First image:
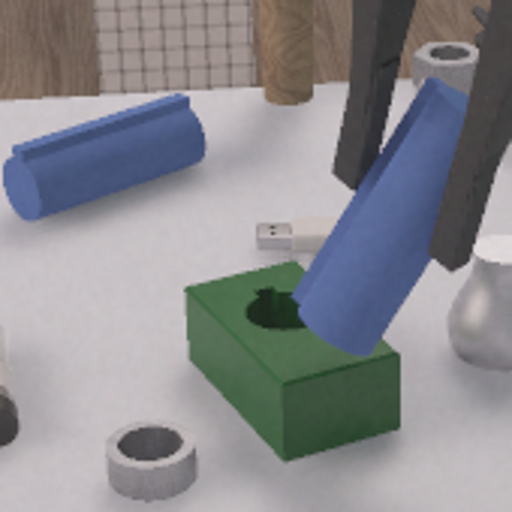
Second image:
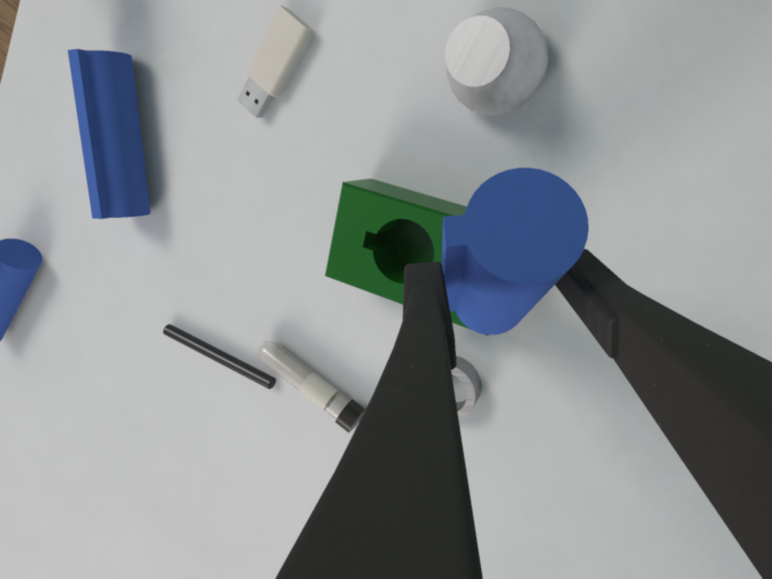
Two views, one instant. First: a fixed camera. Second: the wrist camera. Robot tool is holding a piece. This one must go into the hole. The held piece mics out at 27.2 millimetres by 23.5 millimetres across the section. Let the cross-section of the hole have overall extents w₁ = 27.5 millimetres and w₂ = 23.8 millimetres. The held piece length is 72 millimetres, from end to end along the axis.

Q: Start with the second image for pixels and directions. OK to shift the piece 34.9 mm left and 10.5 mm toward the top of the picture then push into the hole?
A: No. Swing the piece's back end 16 degrees left and 27 degrees toward the bottom of the picture, pivoting on its tip. Roll it 24 degrees clockwise, as seen from its back end. Then make that move, and guide it straight in.
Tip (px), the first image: (335, 330)
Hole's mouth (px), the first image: (285, 310)
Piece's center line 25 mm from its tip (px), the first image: (382, 256)
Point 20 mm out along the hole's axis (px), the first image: (283, 249)
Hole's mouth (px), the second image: (402, 251)
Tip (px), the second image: (489, 298)
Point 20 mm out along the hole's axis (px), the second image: (380, 262)
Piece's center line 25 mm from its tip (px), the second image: (498, 280)
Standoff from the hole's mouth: 11.8 mm
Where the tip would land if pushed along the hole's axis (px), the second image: (497, 290)
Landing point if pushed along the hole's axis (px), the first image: (335, 367)
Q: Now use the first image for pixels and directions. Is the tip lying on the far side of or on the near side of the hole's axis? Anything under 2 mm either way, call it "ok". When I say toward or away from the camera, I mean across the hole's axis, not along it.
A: Near side
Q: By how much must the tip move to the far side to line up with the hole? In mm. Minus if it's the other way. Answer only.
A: 33.6
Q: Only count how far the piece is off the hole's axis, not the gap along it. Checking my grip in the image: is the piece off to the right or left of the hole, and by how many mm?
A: Right, 14.0 mm
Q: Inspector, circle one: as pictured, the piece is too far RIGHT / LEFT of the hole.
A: Right
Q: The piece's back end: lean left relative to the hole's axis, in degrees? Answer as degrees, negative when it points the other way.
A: -31
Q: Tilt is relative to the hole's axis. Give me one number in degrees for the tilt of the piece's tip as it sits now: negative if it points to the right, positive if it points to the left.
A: +31°
